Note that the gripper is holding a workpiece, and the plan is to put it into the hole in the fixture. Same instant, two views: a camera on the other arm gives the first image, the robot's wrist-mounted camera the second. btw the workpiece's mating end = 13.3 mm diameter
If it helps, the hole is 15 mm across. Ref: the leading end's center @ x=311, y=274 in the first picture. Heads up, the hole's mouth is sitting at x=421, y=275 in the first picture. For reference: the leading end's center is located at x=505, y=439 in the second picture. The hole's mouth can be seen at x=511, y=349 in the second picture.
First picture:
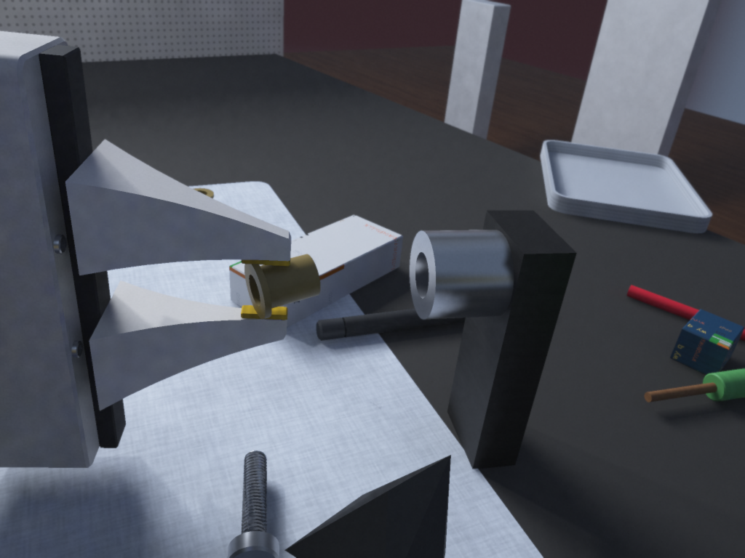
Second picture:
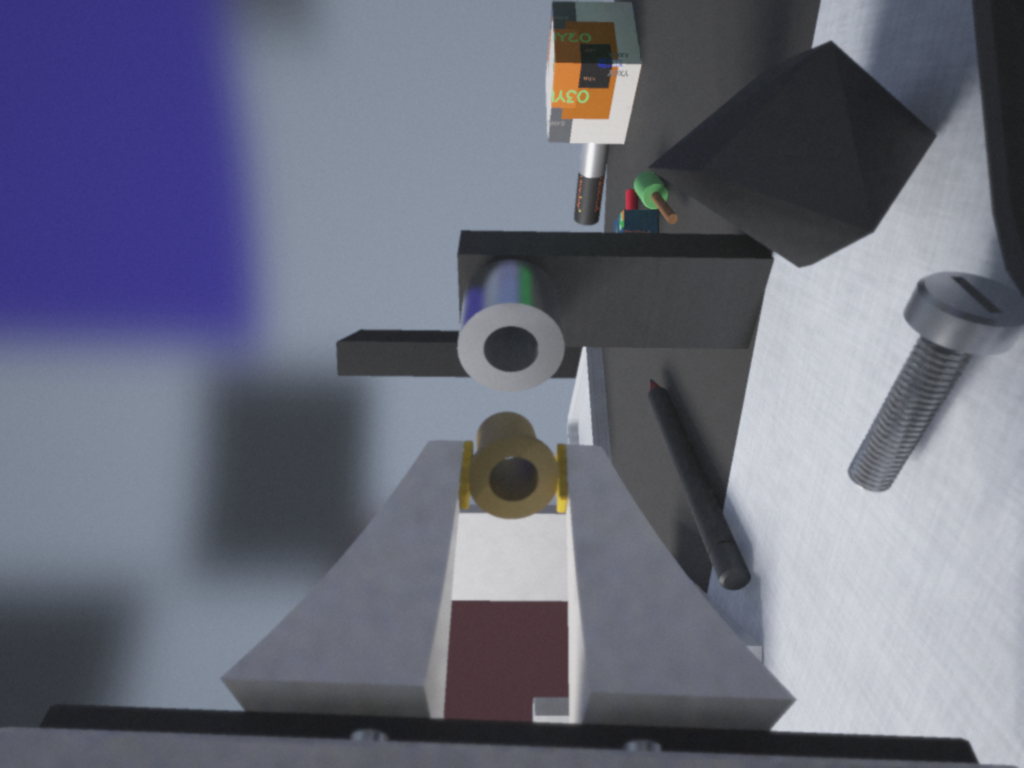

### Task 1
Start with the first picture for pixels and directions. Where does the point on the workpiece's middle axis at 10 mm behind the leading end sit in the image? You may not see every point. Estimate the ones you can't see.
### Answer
x=281, y=283
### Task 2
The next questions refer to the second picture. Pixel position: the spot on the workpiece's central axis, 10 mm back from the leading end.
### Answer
x=510, y=459
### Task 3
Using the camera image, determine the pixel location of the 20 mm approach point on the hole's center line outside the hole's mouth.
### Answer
x=511, y=395
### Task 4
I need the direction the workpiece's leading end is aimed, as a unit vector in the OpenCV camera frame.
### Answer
[-0.10, -0.33, 0.94]
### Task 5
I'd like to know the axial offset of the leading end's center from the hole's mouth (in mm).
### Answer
35.8
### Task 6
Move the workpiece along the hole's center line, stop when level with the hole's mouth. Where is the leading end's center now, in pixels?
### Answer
x=506, y=349
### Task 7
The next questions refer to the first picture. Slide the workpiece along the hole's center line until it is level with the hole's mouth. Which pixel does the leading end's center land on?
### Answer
x=422, y=271
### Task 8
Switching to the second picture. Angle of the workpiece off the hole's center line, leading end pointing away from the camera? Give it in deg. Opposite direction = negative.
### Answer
17
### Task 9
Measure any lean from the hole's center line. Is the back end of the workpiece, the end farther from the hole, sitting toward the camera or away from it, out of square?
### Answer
Toward the camera
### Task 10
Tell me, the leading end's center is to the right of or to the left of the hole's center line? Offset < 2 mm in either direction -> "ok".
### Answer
ok
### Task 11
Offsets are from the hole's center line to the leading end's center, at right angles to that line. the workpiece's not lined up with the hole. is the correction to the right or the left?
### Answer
to the right
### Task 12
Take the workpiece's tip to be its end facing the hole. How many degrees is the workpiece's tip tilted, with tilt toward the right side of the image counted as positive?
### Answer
-5°
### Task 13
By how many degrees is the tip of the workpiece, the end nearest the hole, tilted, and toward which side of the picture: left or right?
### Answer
5° to the left
